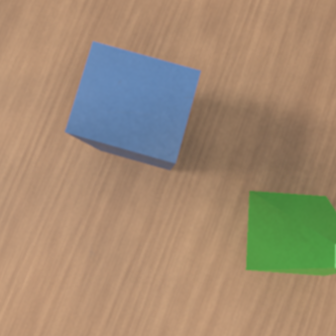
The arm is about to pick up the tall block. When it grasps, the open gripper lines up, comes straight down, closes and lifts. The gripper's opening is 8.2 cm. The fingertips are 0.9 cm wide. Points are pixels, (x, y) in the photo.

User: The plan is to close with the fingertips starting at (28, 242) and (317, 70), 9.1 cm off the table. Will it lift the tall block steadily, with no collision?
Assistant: No.
